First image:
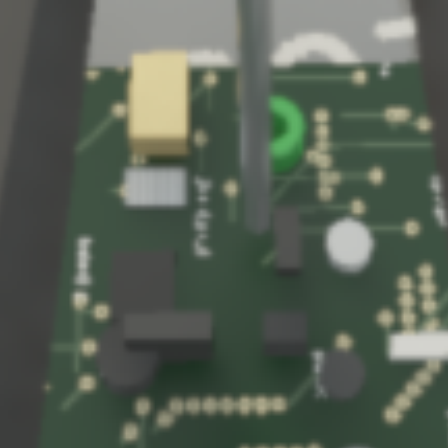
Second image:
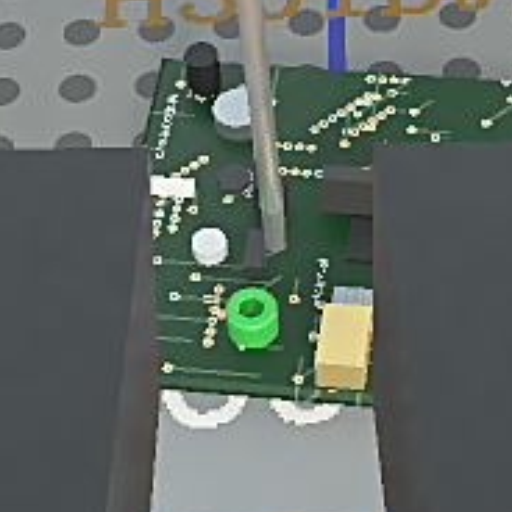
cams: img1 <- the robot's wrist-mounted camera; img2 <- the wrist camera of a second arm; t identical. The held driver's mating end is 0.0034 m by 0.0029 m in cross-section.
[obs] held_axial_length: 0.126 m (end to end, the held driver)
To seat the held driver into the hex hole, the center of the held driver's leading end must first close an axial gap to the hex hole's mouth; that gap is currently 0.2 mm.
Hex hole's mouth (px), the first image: (273, 125)
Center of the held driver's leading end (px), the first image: (257, 221)
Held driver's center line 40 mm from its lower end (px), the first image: (254, 51)
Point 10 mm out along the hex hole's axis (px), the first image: (273, 89)
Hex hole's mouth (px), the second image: (250, 307)
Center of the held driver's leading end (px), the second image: (276, 244)
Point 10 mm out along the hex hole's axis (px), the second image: (245, 265)
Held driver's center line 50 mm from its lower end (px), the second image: (251, 21)
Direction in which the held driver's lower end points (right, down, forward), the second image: [0.07, 0.59, 0.80]
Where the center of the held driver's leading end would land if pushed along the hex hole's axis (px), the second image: (276, 245)
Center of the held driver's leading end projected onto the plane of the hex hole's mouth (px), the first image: (257, 221)
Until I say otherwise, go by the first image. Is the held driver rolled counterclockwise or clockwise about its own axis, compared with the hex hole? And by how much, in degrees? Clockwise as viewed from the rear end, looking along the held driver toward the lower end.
Unclear from this view: somewhere between 25.0° clockwise and 9.0° counterclockwise. I'd look again from closer, or from another side.
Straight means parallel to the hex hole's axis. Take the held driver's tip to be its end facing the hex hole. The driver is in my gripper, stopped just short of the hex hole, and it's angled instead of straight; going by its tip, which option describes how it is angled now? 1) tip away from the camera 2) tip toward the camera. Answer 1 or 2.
2
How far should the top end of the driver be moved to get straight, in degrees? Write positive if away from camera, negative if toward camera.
-2.6°
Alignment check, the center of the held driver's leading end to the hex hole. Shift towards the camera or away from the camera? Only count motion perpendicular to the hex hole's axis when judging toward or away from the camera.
Away
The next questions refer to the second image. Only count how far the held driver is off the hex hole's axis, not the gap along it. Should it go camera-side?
Yes.
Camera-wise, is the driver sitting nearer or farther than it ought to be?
farther
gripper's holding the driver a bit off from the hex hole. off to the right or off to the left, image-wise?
to the right
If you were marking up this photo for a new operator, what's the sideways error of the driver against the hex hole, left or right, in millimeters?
Right, 5 mm
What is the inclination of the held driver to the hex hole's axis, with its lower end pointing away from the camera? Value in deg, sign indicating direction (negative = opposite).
2.6
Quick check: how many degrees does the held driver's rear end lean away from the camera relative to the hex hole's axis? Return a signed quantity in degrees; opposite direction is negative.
-2.6
